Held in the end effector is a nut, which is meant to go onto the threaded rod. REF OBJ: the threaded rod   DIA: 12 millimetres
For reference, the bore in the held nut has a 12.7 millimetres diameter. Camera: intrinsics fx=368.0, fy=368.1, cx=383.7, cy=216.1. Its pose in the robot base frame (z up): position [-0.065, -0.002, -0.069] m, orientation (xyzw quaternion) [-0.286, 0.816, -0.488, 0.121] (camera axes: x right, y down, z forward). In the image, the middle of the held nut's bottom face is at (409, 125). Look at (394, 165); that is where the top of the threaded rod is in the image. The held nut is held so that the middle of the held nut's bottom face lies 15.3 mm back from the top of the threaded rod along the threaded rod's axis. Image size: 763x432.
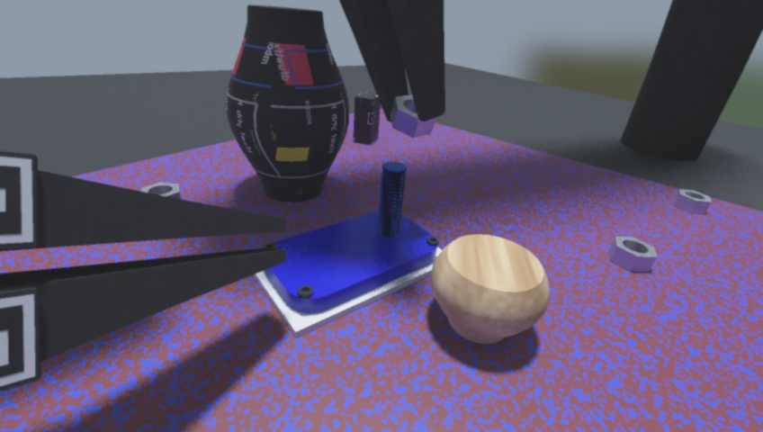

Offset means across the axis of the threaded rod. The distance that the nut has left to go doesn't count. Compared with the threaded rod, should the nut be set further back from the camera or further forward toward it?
Further forward
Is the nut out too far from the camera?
Yes
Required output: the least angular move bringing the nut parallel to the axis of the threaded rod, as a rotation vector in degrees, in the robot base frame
[7, 17, 0]
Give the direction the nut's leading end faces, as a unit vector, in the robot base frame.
[0.29, -0.12, -0.95]
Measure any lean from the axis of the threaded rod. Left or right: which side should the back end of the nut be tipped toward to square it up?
Left
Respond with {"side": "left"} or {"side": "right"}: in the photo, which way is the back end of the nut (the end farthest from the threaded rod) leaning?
{"side": "right"}
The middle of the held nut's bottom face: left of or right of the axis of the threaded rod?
Right
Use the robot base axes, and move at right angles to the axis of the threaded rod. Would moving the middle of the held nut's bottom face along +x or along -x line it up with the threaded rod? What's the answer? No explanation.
-x
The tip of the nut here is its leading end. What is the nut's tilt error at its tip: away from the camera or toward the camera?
The tip is off by 15° away from the camera.
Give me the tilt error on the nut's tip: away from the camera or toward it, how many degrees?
Away from the camera, 15°
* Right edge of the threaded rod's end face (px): (406, 167)
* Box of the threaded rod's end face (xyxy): [382, 161, 406, 170]
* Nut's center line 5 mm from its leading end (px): (413, 116)
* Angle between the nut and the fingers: 36°
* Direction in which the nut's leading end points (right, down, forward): [-0.24, 0.68, 0.69]
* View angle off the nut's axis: 61°
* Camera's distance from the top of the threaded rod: 17.5 cm
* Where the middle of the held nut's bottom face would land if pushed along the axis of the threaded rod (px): (406, 154)
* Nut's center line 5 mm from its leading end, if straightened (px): (411, 114)
